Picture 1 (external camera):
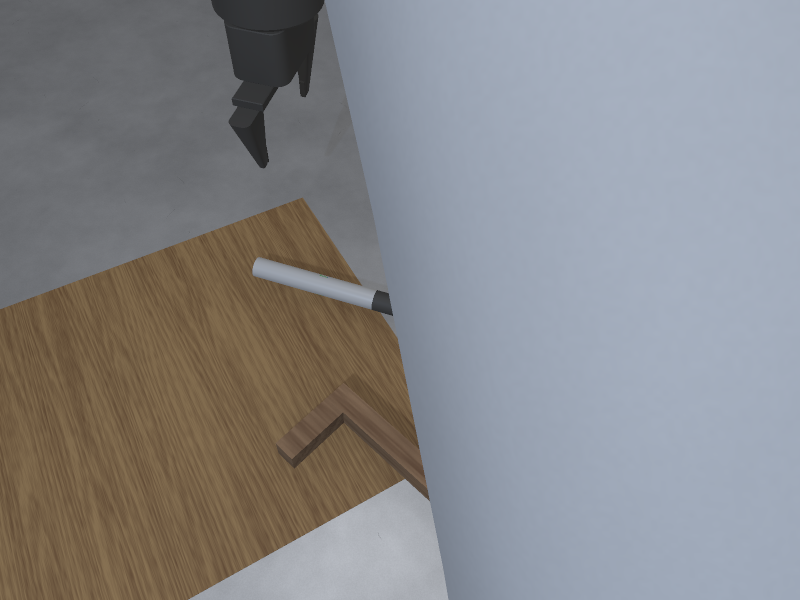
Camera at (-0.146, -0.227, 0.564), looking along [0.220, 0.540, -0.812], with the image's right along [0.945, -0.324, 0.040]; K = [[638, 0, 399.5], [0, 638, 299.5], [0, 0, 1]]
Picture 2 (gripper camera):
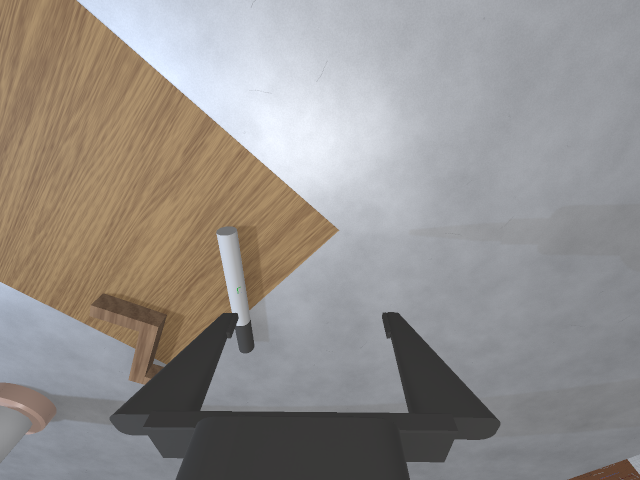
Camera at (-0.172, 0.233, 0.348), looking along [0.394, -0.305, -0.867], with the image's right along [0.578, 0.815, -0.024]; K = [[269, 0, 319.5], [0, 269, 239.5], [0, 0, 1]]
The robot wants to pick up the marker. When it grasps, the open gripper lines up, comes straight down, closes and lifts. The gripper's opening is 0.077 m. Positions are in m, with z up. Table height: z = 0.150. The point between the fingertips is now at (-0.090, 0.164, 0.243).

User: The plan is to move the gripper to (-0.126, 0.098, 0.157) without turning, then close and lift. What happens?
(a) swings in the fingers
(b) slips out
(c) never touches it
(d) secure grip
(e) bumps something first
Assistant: d

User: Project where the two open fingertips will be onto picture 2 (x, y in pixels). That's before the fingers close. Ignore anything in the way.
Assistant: (181, 245) and (271, 244)

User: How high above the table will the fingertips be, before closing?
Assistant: 0.007 m
